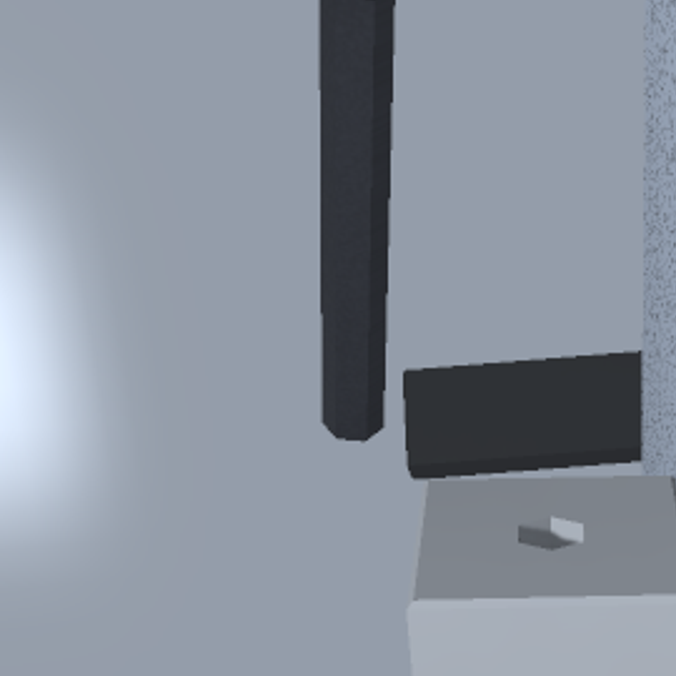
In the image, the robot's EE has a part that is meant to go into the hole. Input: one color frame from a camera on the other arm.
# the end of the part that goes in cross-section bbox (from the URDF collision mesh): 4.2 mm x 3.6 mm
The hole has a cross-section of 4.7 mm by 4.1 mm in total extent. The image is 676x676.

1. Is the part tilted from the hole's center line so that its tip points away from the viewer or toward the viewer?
Away
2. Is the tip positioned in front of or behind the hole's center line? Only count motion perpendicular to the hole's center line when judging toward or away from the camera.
Behind
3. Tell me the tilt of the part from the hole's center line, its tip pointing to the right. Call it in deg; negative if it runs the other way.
-6
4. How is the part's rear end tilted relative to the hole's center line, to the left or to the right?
Right
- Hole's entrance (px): [551, 533]
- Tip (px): [352, 428]
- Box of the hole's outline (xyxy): [518, 517, 584, 549]
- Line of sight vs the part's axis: 59°
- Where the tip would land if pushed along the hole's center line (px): [355, 448]
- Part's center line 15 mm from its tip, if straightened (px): [328, 198]
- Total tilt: 11°
